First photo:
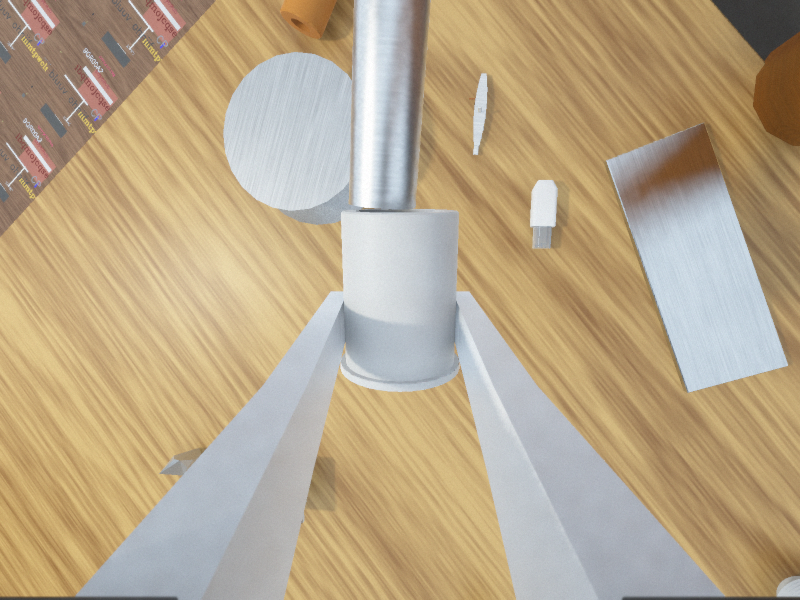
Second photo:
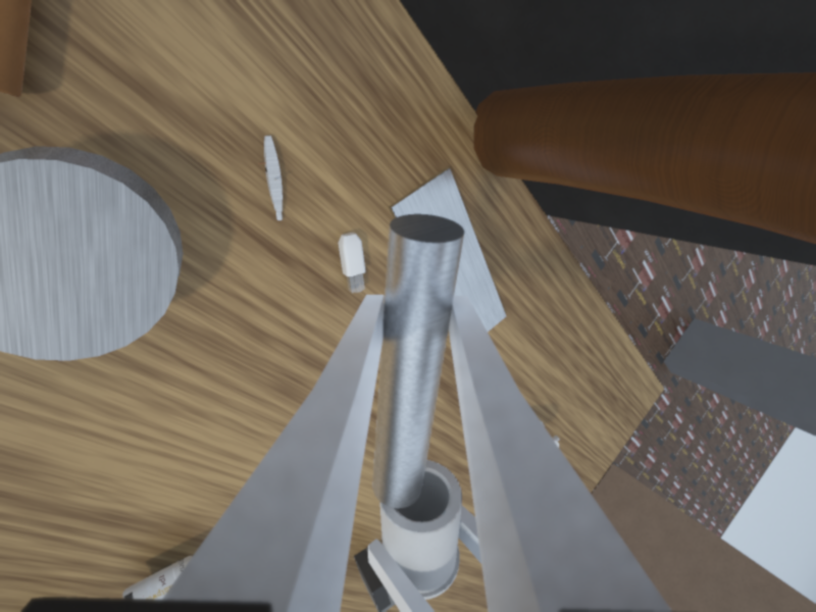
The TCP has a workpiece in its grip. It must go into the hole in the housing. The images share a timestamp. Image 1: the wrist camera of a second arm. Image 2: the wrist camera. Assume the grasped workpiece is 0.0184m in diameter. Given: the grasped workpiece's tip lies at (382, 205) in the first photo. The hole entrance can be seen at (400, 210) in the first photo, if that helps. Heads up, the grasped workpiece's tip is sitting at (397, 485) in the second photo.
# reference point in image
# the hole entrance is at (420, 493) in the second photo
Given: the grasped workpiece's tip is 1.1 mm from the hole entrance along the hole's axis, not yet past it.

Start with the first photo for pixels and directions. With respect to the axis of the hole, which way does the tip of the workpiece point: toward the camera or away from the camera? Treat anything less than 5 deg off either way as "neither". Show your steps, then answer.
If it were straight, the workpiece would be seen about 88° from end-on
It's seen about 85° from end-on
Its back end leans 88 - 85 = 3° toward the camera, so its tip points away from the camera
Answer: neither
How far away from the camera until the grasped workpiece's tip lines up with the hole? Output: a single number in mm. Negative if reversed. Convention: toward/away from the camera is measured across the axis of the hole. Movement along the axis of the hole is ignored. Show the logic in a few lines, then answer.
The first photo: tip at (382, 205), hole at (400, 210)
The second photo: tip at (397, 485), hole at (420, 493)
Let g be the gap along the axis, d the offset away from the first photo's camera, and s the offset to the right in the first photo
s ≈ -4.7 mm
In the first photo it looks 1.4 mm out along the axis: 1.0 g + 0.04 d = 1.4
In the second photo it looks -8.8 mm across the axis (right is positive): -0.7 d + 0.71 s = -8.8
Solving: g = 1.1 mm, d = 7.8 mm
Answer: -7.8
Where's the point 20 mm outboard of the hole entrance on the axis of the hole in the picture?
(400, 128)
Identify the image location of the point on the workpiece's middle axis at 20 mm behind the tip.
(386, 127)
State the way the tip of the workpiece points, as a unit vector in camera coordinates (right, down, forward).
[-0.06, 0.95, 0.30]
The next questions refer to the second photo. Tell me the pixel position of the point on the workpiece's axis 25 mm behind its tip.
(402, 439)
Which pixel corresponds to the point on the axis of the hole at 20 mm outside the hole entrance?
(421, 457)
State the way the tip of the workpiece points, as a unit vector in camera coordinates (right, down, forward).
[-0.08, 0.84, 0.53]
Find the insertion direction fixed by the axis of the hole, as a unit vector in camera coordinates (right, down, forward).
[0.00, 0.85, 0.53]
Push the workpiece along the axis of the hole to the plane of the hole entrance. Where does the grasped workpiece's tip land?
(397, 487)
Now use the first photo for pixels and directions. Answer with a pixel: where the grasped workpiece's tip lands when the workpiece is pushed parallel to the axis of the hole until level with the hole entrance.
(382, 209)
